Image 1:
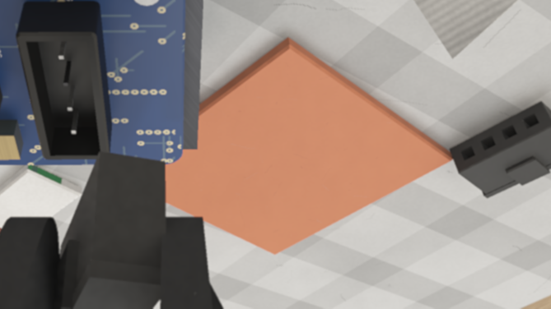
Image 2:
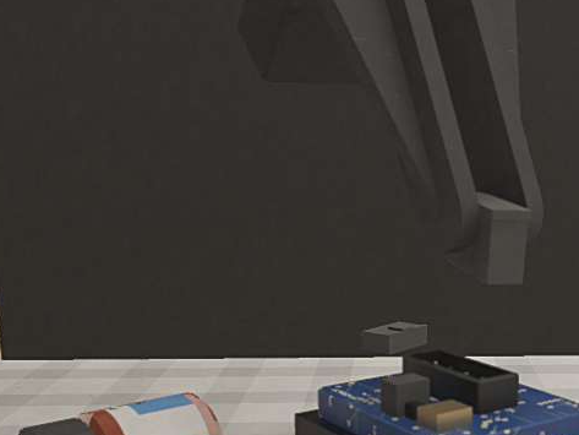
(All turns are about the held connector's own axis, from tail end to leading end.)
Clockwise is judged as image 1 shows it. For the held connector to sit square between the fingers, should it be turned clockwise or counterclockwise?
counterclockwise
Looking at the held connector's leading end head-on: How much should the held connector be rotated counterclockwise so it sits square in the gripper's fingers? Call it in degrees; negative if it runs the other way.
-17
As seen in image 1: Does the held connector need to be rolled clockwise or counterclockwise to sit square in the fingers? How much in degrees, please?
17° counterclockwise
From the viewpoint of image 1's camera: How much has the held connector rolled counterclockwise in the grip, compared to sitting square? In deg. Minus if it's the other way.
-17
